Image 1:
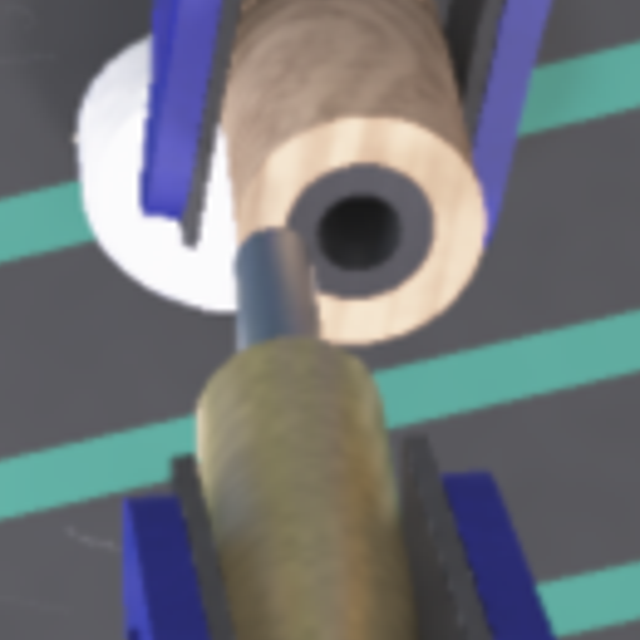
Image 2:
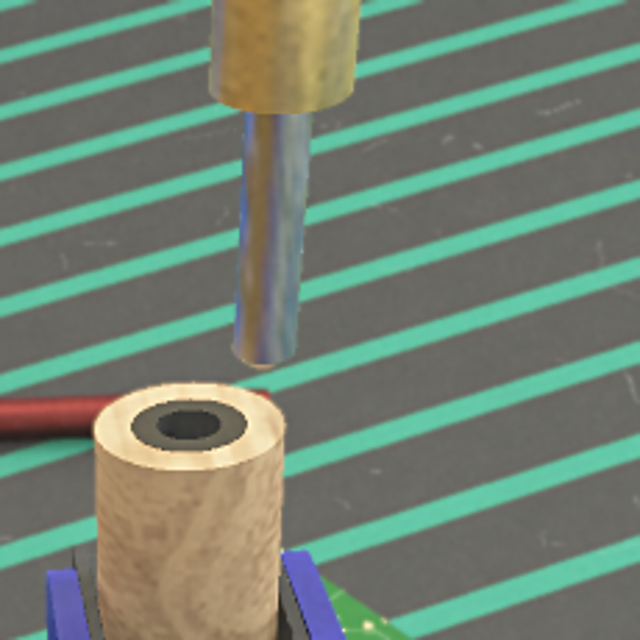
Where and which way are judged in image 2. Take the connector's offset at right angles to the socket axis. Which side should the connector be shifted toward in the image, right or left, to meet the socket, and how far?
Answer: Left, 5 mm
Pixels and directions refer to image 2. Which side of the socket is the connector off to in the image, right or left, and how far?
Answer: Right, 5 mm
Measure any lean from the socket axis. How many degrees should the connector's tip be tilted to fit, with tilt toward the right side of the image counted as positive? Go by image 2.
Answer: 1.5°
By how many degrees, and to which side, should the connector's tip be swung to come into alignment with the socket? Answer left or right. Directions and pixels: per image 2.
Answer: 1.5 degrees, right
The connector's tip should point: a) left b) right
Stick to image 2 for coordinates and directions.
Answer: b
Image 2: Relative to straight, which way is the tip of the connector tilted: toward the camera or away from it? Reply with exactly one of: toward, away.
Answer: away
